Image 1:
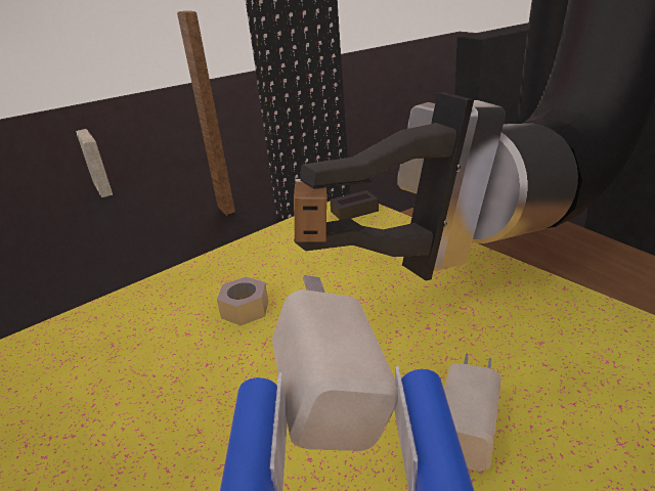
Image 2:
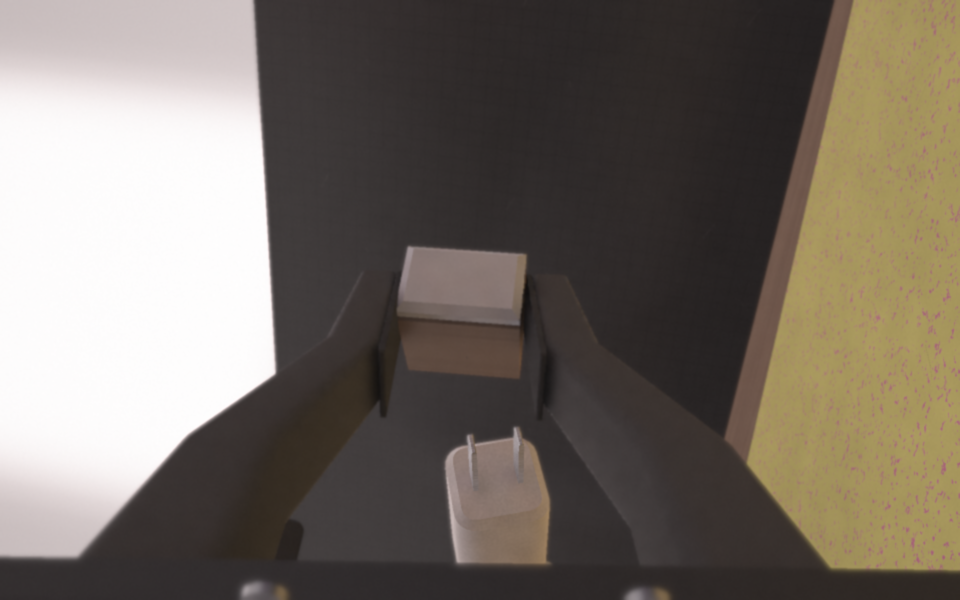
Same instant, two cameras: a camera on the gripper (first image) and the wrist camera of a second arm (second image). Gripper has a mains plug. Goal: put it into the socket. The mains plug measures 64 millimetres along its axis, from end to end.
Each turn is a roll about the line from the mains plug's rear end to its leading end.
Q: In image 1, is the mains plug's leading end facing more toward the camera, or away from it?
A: Away
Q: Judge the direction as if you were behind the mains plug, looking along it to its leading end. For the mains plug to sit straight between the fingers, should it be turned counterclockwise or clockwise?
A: Counterclockwise
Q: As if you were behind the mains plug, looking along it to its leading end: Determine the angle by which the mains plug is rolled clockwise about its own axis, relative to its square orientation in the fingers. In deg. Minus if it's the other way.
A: 21.1
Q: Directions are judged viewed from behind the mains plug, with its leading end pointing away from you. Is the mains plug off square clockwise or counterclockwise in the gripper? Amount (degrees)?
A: Clockwise, 21.1°
